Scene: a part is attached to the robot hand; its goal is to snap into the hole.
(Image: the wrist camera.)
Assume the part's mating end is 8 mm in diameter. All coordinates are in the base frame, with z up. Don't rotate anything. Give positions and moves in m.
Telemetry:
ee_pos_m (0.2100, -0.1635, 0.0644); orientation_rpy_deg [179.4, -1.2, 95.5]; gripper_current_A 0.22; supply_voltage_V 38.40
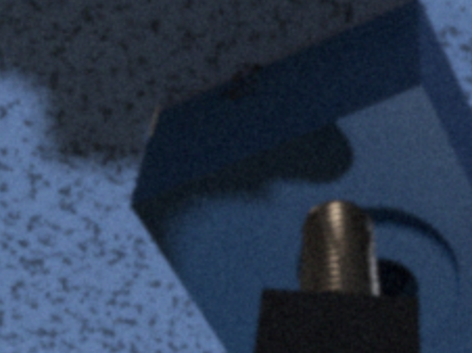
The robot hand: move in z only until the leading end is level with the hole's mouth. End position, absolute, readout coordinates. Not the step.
(0.2100, -0.1635, 0.0562)
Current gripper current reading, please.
0.22 A
